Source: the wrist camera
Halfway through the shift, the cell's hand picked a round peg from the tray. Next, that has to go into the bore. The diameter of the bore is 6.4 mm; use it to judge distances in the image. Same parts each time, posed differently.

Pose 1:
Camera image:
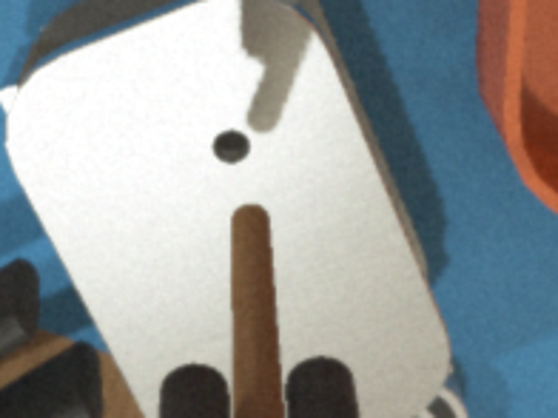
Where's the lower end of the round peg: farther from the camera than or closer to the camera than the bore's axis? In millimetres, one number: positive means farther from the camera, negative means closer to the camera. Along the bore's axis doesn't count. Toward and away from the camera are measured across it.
+1.8
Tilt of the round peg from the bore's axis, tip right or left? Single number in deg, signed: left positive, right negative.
0
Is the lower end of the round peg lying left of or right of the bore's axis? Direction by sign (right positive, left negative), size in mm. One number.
+2.5

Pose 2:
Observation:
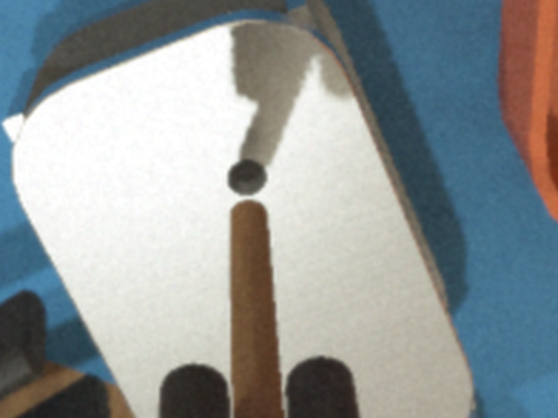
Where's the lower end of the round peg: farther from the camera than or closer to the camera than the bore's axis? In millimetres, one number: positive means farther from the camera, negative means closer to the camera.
0.0
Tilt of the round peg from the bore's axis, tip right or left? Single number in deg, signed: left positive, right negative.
0
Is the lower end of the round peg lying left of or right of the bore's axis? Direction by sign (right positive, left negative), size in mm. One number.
0.0

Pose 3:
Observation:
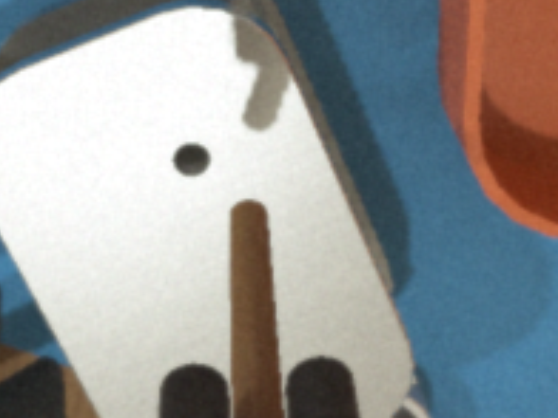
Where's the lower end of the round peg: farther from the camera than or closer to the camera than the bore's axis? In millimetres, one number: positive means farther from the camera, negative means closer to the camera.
-0.6
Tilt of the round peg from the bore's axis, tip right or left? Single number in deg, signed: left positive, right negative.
-1
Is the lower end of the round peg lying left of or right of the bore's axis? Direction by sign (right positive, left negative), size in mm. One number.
+8.3
